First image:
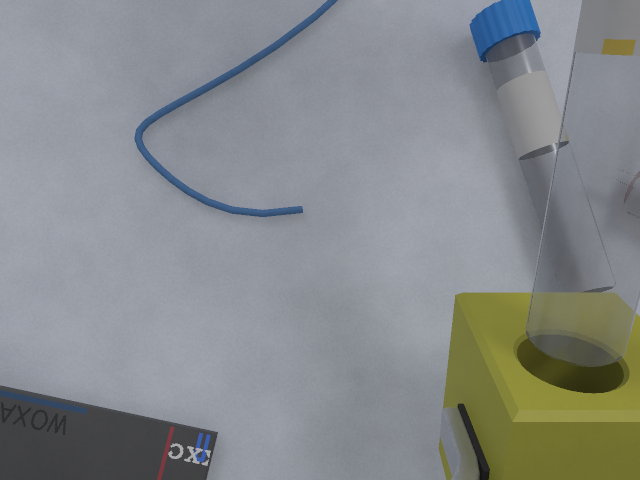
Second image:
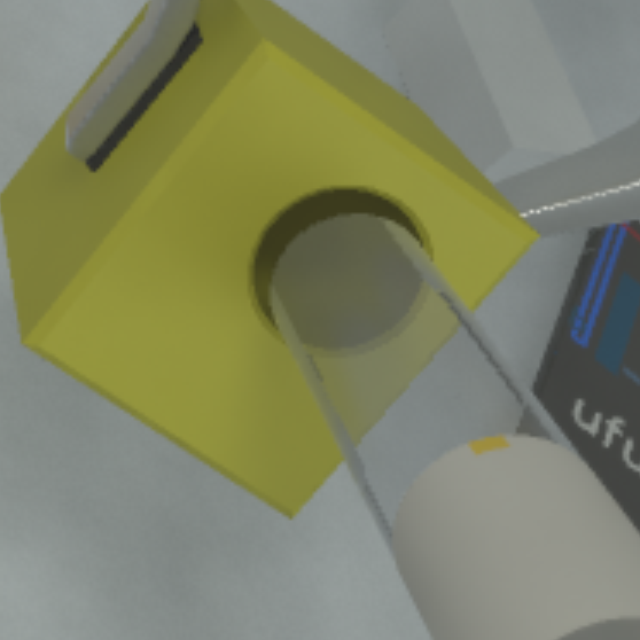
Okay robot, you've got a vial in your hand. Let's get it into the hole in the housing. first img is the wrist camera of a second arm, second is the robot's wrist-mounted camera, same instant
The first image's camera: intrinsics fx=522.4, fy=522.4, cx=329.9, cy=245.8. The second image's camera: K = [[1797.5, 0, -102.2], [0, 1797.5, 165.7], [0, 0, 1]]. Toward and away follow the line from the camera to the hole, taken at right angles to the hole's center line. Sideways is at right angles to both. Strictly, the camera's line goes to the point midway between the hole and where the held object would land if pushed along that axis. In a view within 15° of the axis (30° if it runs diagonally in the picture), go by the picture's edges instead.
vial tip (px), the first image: [572, 341]
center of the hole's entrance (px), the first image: [569, 358]
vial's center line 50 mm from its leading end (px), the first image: [630, 79]
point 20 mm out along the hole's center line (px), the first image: [588, 269]
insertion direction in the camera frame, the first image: [0.00, 0.92, 0.40]
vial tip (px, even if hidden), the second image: [348, 286]
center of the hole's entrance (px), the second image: [340, 272]
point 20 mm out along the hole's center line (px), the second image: [385, 345]
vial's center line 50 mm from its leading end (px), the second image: [485, 507]
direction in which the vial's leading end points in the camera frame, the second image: [0.00, -0.32, 0.95]
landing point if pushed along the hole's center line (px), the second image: [340, 272]
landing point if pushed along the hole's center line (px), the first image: [569, 358]
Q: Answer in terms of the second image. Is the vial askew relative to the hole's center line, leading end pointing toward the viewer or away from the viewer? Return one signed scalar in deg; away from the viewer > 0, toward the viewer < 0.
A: 0
